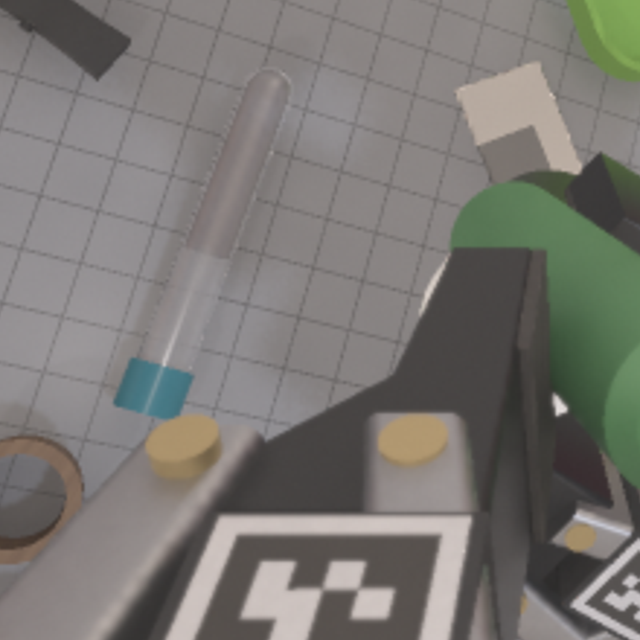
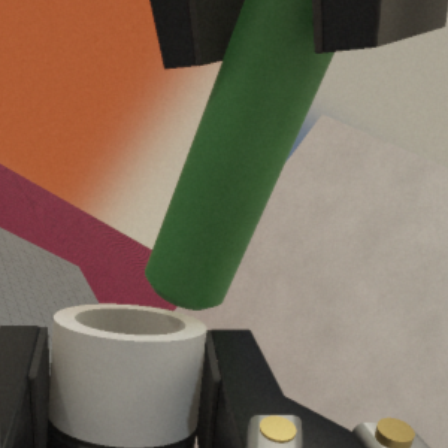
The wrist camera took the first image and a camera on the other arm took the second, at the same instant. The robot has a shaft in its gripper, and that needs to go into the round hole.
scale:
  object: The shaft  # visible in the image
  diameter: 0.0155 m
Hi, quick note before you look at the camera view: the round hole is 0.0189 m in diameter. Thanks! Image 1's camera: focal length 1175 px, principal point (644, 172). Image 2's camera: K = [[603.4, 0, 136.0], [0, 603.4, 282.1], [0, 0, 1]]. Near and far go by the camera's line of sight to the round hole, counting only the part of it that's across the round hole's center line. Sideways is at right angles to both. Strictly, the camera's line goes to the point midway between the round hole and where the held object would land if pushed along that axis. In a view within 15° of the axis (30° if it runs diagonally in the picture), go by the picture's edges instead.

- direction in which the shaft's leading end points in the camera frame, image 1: [-0.36, -0.18, 0.91]
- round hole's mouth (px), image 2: (130, 320)
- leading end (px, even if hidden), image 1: (507, 238)
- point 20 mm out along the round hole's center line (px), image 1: (498, 381)
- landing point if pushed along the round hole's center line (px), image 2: (179, 312)

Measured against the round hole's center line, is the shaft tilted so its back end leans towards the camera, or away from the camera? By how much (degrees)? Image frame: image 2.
16.2 degrees towards

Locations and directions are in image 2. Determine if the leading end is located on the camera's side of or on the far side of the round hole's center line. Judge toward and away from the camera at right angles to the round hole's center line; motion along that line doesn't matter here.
far side

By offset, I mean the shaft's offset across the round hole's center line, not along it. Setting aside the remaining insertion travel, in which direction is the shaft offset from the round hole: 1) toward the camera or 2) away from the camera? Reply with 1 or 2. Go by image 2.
2
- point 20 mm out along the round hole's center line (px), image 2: (139, 202)
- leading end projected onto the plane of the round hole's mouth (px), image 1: (510, 232)
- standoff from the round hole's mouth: 4 mm
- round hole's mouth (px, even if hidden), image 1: (518, 328)

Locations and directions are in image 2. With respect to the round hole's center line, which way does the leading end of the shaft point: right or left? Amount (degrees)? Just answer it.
14.7 degrees left

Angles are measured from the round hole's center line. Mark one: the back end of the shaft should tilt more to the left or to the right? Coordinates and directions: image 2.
left
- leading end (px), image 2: (180, 293)
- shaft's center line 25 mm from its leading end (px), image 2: (232, 167)
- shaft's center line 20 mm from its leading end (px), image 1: (553, 280)

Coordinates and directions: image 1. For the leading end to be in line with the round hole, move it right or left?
right

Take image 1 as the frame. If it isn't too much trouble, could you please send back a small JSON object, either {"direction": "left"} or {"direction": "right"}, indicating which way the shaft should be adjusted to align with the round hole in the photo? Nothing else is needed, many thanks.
{"direction": "right"}

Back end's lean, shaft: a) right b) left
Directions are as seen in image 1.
a

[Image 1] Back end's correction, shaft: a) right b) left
b

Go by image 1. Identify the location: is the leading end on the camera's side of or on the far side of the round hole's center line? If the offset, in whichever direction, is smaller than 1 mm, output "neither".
camera's side

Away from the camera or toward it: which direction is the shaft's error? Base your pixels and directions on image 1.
Toward the camera.
